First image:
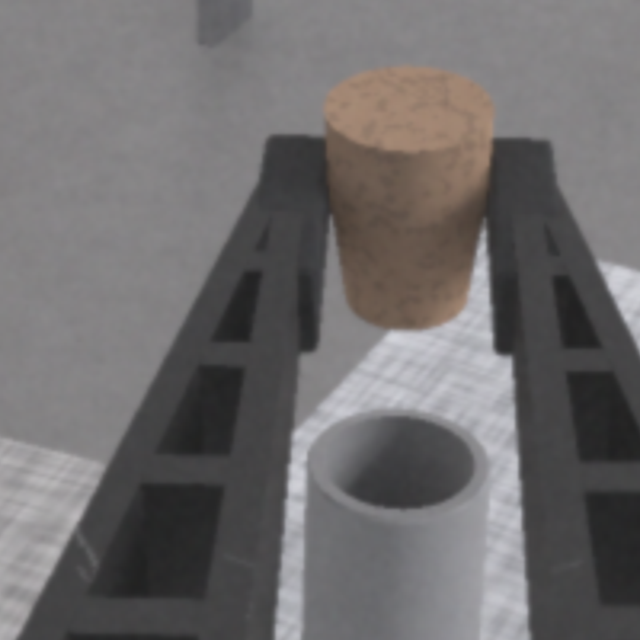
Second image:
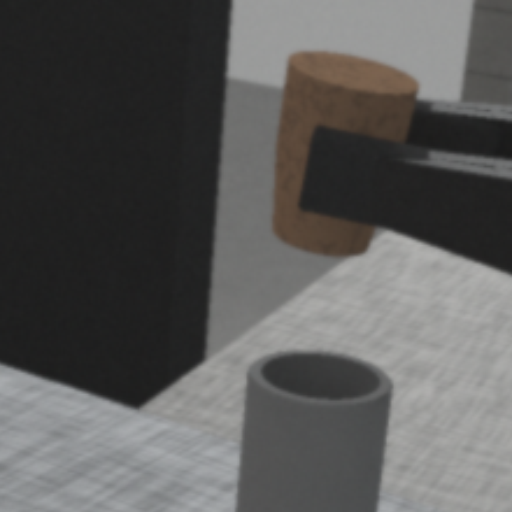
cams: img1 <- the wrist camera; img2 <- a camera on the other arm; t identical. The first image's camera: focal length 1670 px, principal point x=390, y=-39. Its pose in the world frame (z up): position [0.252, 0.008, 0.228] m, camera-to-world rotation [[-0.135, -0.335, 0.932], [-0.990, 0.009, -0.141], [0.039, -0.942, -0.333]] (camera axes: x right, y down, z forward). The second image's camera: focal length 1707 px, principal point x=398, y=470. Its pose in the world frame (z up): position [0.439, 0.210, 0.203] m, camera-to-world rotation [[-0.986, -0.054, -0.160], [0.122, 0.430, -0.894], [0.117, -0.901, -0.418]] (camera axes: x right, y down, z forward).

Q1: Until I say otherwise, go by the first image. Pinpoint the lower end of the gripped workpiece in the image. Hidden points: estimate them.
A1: x=406, y=293

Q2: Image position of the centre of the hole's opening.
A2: x=399, y=460

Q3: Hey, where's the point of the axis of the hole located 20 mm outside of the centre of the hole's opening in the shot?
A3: x=406, y=308

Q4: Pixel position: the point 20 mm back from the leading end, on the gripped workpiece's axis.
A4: x=408, y=138

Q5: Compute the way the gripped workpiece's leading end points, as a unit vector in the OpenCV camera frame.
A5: [-0.01, 0.91, 0.42]

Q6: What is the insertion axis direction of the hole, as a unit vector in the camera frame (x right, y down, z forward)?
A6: [-0.04, 0.94, 0.33]

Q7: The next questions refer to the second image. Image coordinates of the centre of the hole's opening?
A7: x=320, y=376

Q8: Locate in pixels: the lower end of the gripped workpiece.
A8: x=320, y=238

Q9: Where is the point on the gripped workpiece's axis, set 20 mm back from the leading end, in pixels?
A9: x=348, y=99

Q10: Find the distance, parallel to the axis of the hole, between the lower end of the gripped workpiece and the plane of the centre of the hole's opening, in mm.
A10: 20.6 mm

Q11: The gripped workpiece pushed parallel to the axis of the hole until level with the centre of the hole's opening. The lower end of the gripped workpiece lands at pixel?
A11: x=306, y=374

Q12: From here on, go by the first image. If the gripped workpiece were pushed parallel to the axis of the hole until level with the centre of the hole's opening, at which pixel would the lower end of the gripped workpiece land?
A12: x=399, y=449

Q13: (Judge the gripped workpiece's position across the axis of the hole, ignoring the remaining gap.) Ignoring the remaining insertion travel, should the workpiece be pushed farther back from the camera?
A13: No.

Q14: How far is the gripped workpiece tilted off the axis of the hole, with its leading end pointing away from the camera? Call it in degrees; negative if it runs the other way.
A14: 5

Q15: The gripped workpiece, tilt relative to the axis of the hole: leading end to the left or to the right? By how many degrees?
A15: Right, 2°

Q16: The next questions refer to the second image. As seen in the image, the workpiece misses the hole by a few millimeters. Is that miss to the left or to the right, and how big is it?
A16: To the left, 2.1 mm
